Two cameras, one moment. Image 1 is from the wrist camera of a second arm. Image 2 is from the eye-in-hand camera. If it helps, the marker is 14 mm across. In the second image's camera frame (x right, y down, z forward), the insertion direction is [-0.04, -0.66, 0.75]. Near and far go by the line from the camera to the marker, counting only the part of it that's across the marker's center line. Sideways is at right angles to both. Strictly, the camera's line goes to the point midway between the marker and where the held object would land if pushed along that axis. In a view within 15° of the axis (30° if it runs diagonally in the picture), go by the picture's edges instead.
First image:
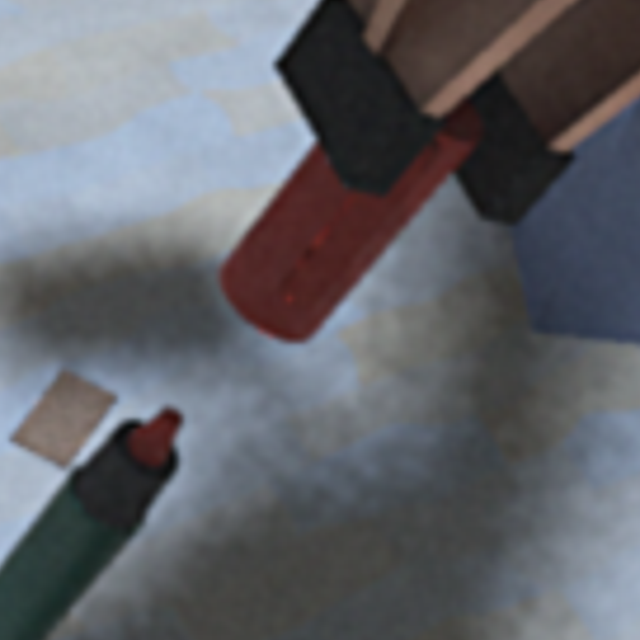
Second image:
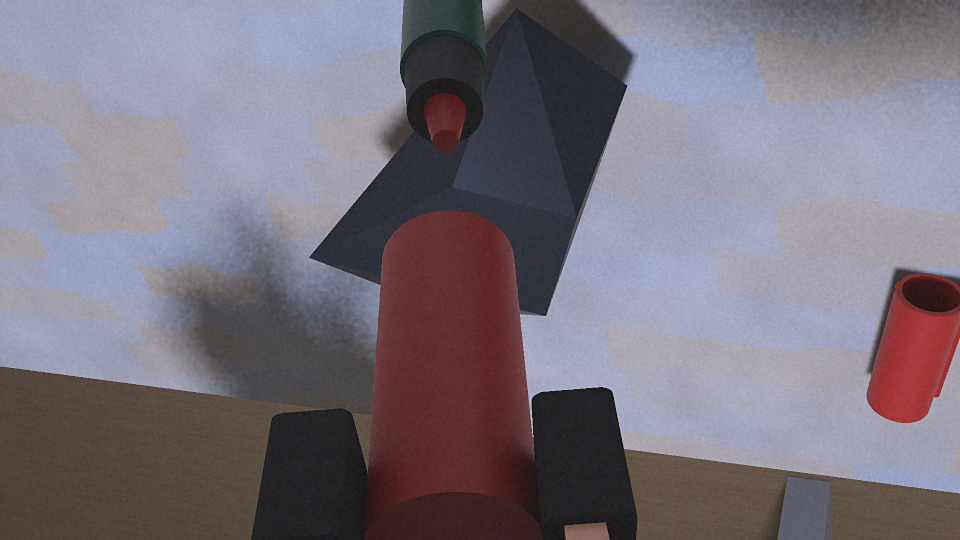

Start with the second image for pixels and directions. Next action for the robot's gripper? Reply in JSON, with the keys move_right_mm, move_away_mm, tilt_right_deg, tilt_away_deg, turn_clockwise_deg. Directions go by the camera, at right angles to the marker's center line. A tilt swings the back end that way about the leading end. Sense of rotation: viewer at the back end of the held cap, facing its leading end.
{"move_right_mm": 0.0, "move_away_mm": -0.2, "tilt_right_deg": 0, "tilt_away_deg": 0, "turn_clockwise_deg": 0}
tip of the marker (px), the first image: (173, 415)
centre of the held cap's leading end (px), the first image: (268, 300)
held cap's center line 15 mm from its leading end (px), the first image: (321, 232)
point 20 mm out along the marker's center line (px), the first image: (237, 336)
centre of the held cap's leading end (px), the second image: (448, 261)
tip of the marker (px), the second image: (445, 141)
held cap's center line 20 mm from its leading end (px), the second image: (450, 372)
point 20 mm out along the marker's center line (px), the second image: (447, 219)
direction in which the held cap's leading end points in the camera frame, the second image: [-0.04, -0.65, 0.76]
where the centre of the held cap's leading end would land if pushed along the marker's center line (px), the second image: (445, 142)
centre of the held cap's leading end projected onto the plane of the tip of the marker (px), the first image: (173, 417)
